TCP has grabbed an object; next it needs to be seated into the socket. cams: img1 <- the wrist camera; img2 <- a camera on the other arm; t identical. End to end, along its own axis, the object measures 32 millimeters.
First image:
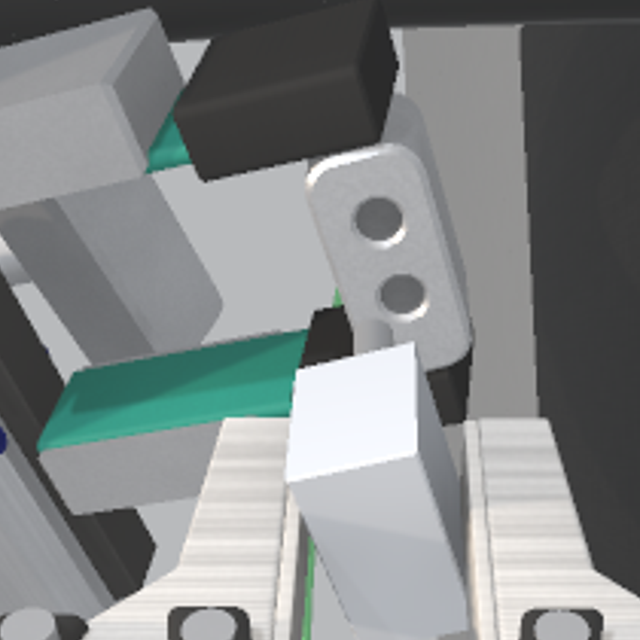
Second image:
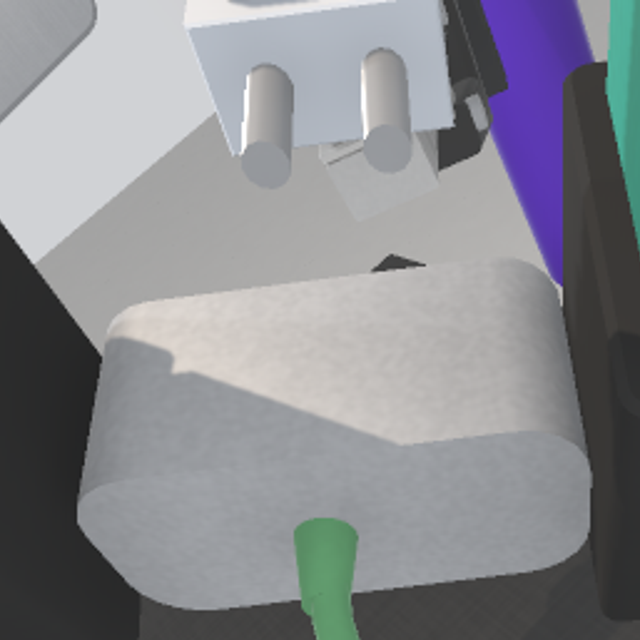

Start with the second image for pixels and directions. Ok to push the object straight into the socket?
Yes. It's lined up and straight, so slide it straight in.

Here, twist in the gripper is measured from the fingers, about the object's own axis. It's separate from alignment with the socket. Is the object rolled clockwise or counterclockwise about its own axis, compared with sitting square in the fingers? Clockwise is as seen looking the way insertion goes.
counterclockwise
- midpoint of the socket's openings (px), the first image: (391, 261)
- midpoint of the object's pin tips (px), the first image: (388, 376)
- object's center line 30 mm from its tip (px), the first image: (387, 548)
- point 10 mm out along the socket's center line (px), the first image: (391, 299)
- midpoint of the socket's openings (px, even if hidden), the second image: (326, 363)
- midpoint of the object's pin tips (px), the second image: (326, 157)
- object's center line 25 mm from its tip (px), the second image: (327, 19)
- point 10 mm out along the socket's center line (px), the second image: (327, 281)
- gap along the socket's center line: 27.3 mm
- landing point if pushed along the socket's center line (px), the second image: (325, 359)
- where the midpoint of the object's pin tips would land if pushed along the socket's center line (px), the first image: (388, 261)
